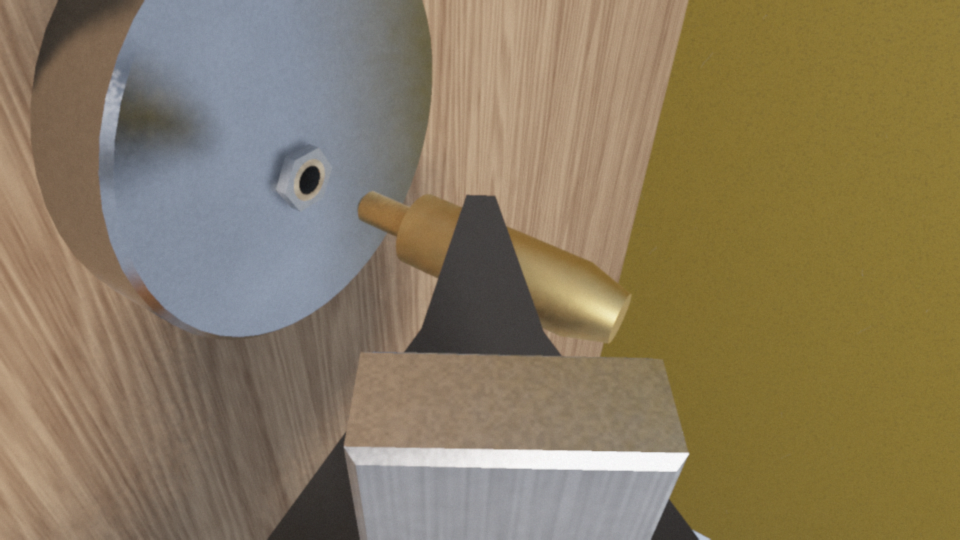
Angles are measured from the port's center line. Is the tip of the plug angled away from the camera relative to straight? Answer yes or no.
no

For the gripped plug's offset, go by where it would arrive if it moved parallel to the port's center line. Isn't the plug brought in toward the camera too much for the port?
Yes

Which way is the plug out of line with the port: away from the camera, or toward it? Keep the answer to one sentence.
It is out of line toward the camera.

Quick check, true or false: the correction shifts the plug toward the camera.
False
